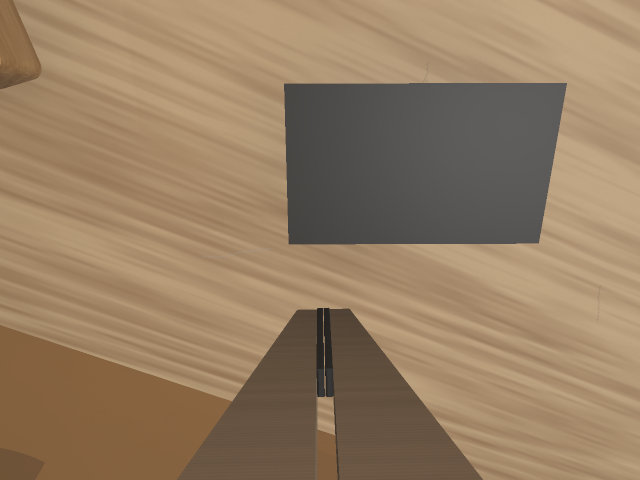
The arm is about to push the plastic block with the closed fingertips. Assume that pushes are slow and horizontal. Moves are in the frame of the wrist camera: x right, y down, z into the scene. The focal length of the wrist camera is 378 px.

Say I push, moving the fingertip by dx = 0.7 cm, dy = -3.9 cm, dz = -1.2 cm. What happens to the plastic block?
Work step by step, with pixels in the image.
The push goes from (323, 318) to (347, 190).
In the image, it goes mostly up.
The center of mass is at (403, 161). Projected to the push's height, it's at (413, 165).
The push's line passes left of the center of mass.
Pushing up, left of the center of mass, turns it clockwise.
Answer: It slides, and turns clockwise by about 15° (seen from above).

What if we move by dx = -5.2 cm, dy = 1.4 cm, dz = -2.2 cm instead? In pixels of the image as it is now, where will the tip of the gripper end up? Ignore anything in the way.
(124, 391)

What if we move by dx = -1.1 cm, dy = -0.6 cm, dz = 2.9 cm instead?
(293, 288)
